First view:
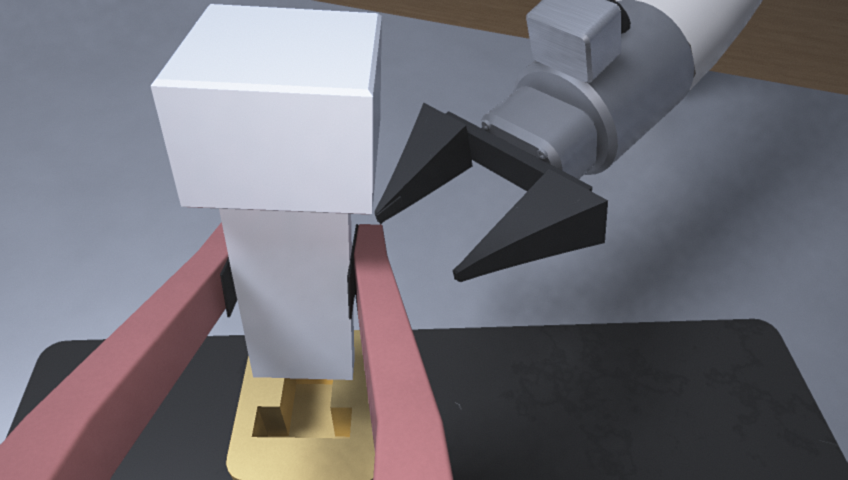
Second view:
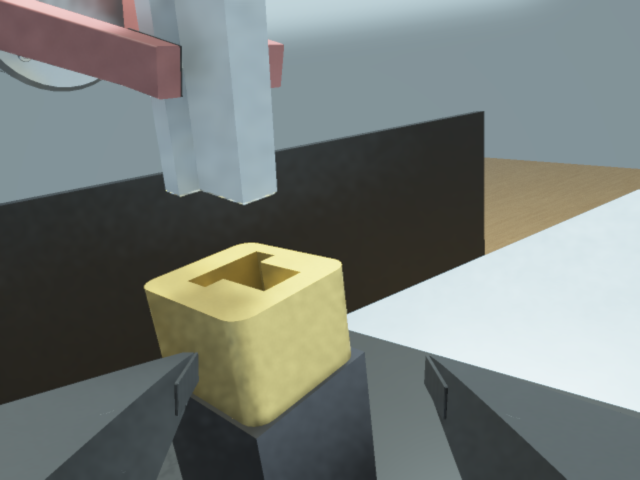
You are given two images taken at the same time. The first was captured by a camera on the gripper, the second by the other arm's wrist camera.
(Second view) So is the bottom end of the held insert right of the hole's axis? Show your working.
Lower end at (230,190), hole at (251,272)
Gap along the axis ≈ 32.6 mm
Pushed straight in, it lands at (246,277)
Its miss has a component of 6.2 px left
Scale that way ≈ 2.75 px/mm
Offset = 6.2 / 2.75 = 2.3 mm
=> no

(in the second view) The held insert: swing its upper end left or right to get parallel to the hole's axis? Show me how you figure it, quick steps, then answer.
Lower end at (230,190)
50 mm back along its center line: (213,29)
If it were straight, that would be at (202,31)
The difference has a component of 11.8 px right
At about 3.36 px/mm, that's 11.8 / 3.36 = 3.5 mm
Its upper end leans asin(3.5 / 50) = 4° that way, so its lower end points left
=> left

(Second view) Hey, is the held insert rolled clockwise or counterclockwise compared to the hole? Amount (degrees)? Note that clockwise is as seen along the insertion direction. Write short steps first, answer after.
Across its lower end, its midline runs from (195,201) to (261,180)
Matched to the hole, that would run from (195,201) to (261,180)
So it's rolled about 0°
=> 0°

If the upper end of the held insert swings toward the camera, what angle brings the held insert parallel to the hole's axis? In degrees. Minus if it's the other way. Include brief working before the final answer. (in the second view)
If it were straight, the held insert would be seen about 79° from end-on
It's seen about 72° from end-on
Its upper end leans 79 - 72 = 7° toward the camera, so its lower end points away from the camera
=> -7

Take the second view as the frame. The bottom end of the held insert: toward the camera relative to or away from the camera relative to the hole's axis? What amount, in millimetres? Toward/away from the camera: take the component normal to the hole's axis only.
3.9 mm toward
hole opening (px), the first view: (306,392)
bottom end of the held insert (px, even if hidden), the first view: (309,342)
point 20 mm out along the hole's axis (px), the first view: (300,365)
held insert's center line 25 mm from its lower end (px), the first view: (304,288)
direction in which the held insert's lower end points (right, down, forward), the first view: [-0.06, 0.76, 0.65]
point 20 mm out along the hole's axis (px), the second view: (242,221)
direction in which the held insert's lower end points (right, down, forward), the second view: [0.02, 0.91, 0.42]
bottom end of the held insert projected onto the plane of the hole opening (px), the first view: (318,388)

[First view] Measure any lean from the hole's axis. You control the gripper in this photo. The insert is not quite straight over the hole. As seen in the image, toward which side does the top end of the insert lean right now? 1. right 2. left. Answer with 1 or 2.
1
